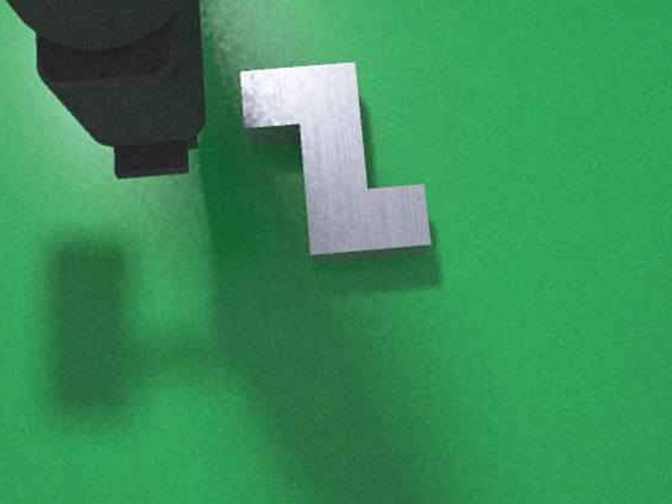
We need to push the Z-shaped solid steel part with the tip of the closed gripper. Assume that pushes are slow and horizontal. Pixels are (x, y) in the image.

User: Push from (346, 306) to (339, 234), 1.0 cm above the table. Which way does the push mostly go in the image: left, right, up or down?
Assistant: up

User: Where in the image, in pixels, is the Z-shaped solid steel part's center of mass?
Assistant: (333, 165)

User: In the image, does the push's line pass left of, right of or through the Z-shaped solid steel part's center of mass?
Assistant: Through it

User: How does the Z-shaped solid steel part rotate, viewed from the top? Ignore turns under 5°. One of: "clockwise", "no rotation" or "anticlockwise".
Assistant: no rotation
